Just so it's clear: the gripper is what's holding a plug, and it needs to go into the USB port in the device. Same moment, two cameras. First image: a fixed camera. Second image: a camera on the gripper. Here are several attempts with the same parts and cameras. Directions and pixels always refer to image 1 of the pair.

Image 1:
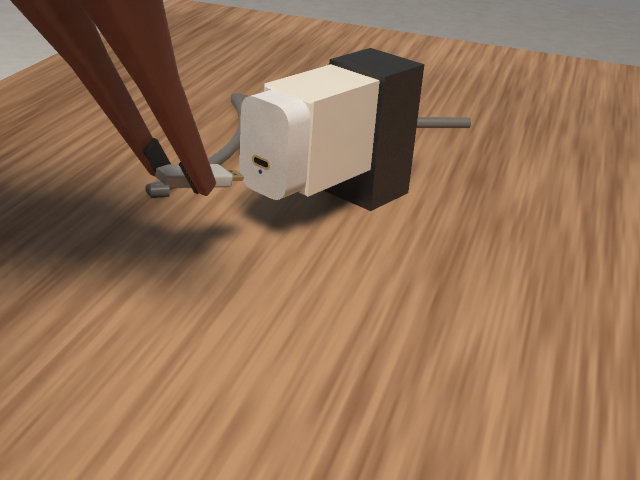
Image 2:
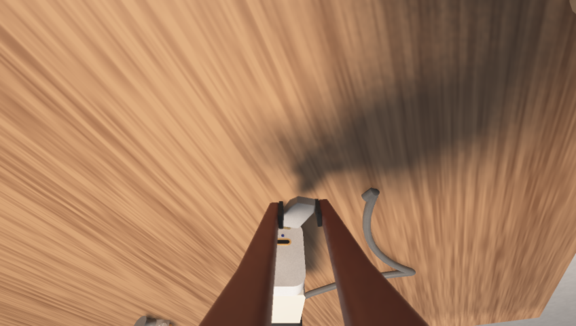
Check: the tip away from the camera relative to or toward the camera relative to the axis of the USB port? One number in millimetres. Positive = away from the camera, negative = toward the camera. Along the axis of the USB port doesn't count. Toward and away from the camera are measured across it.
2
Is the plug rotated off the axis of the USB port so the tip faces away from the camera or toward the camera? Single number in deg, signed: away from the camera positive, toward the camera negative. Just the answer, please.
-8
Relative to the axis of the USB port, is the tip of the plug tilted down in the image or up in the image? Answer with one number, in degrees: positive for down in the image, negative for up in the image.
17

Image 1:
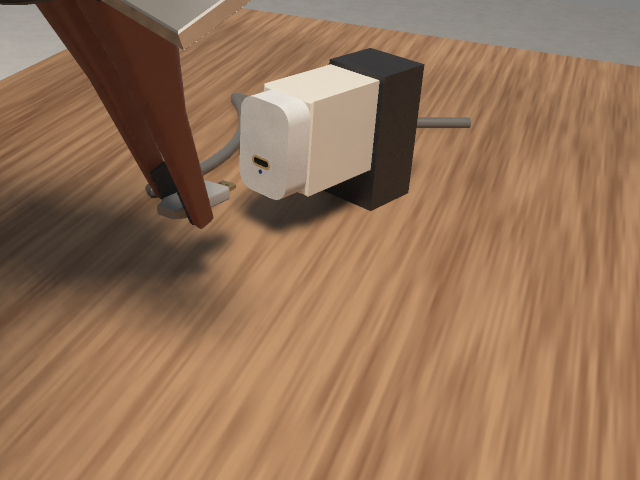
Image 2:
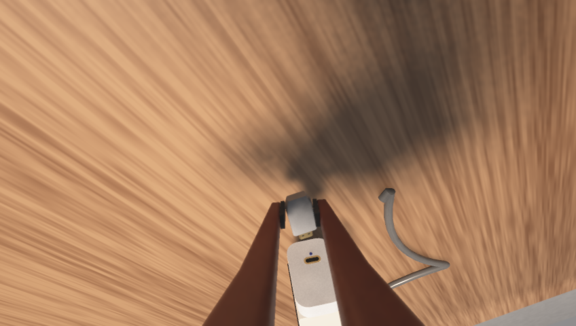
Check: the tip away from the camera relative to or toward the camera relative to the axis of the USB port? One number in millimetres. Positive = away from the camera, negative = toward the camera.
1
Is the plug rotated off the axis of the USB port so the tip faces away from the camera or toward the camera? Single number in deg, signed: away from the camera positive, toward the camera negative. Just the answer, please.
3
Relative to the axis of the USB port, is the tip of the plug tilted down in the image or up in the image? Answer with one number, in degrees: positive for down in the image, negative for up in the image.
-2

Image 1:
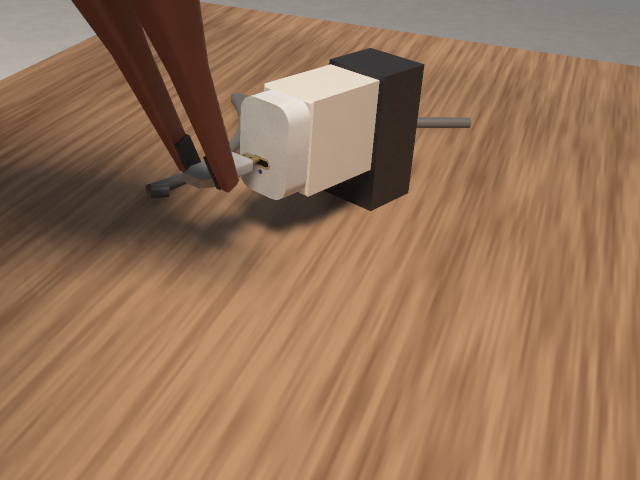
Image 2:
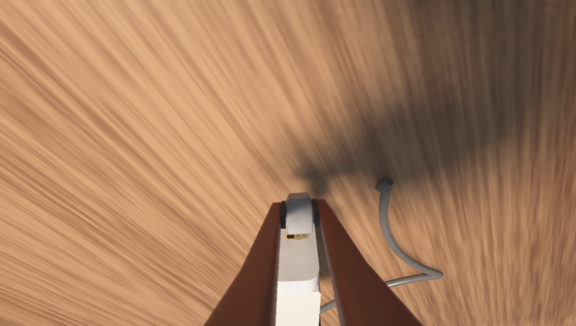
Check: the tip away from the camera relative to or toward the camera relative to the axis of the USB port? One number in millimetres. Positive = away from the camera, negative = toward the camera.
3
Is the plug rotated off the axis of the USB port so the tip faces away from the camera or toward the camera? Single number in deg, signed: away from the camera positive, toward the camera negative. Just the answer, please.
2
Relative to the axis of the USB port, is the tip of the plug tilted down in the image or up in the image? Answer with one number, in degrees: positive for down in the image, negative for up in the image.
-1

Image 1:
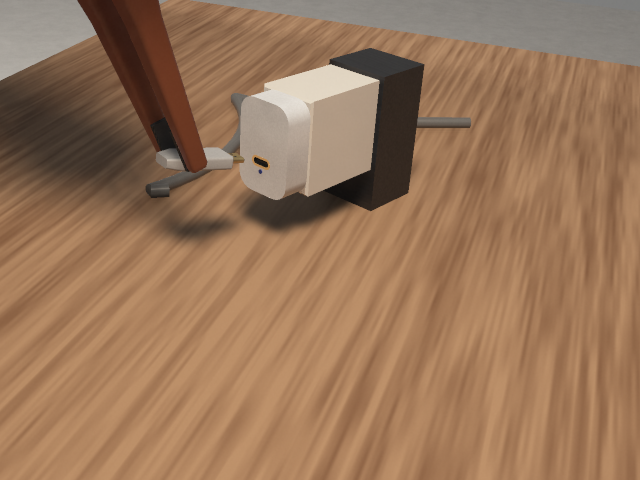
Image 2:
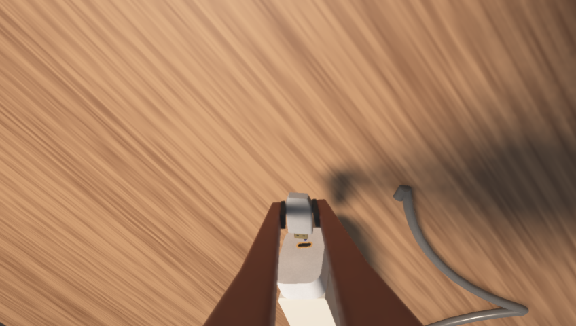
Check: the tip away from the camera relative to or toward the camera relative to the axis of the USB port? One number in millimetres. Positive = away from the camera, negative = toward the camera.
-1
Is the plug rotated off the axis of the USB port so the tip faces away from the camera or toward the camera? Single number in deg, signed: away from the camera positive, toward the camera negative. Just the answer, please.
-8
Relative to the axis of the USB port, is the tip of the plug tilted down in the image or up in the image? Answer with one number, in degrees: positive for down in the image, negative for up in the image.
15
